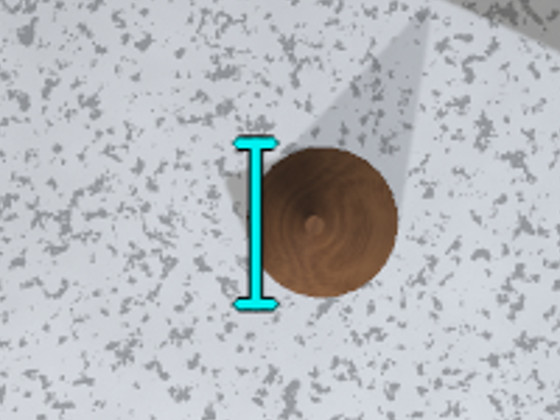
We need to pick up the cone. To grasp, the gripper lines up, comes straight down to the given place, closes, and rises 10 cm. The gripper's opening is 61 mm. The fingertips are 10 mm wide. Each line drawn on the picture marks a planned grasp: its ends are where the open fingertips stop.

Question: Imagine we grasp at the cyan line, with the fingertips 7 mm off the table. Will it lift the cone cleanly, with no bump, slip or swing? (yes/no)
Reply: no
